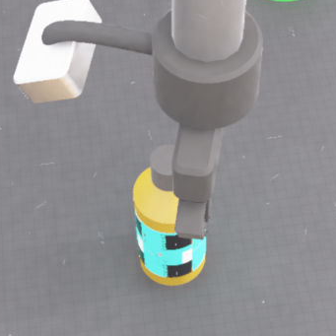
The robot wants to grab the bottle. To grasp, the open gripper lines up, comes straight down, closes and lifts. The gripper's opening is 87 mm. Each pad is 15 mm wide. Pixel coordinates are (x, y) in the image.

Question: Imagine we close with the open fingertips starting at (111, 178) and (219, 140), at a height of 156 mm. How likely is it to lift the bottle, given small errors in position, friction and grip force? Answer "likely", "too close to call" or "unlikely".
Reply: unlikely
